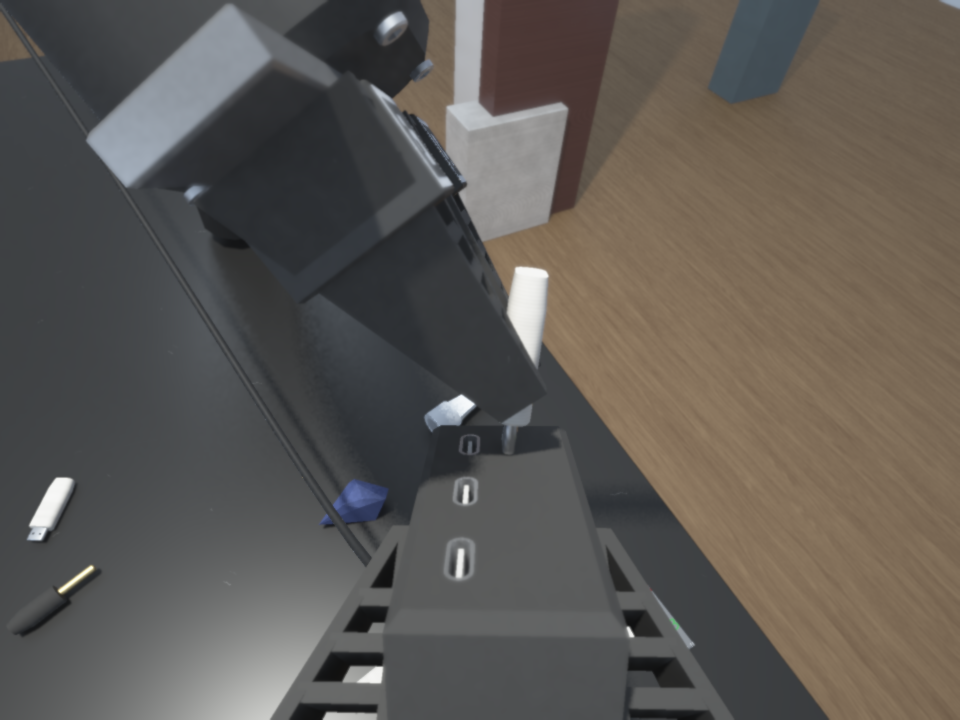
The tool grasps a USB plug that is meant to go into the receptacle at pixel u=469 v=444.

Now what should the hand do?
Swing the USB plug's back end 6 degrees left, pivoting on its tip. Shift the USB plug 7.8 mm left and 1.4 mm away from the camera. Then guide it straight in.
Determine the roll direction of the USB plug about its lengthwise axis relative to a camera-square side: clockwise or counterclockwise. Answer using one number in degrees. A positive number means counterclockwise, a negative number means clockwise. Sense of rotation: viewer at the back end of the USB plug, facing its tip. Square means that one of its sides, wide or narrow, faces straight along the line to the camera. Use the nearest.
+4
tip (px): (507, 445)
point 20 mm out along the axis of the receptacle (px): (469, 351)
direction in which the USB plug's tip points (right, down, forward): [-0.11, 0.94, 0.31]
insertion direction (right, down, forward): [0.00, 0.96, 0.28]
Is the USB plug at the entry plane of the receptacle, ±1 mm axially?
yes
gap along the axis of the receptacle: 0.4 mm
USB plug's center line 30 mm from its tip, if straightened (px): (510, 301)
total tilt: 6 degrees
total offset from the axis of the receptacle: 8.0 mm
